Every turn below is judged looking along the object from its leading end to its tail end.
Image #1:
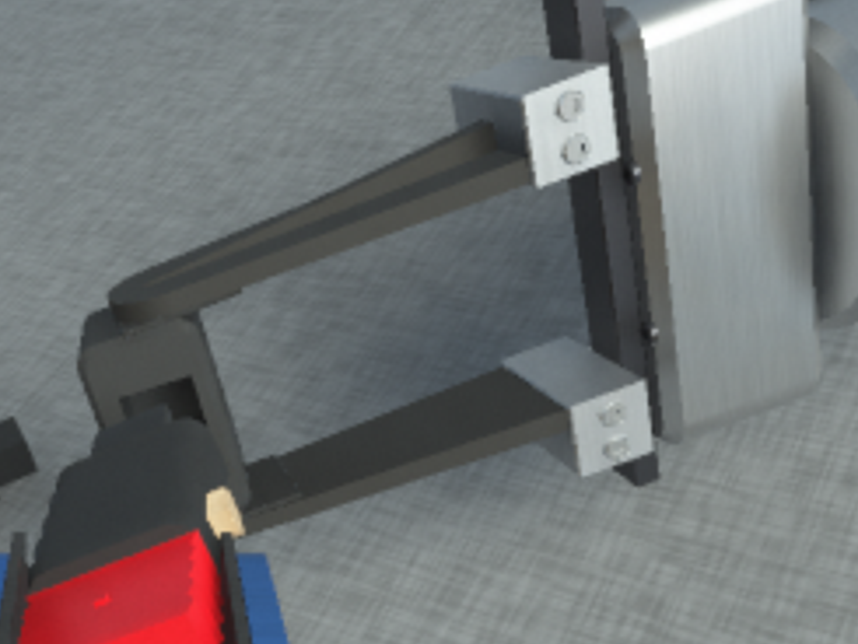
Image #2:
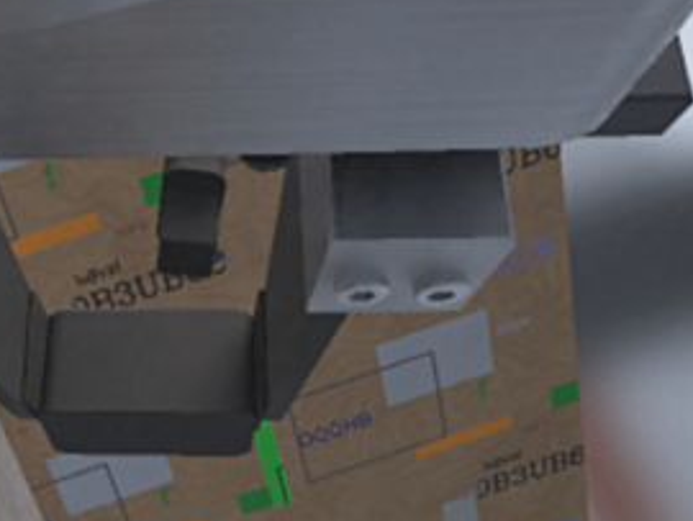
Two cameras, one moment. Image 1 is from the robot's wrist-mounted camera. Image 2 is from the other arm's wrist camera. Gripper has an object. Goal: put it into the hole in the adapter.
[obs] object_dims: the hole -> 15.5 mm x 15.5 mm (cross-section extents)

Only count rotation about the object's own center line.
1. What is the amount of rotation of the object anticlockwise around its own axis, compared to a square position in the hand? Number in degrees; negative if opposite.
-25

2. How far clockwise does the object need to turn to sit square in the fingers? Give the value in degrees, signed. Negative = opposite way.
-25
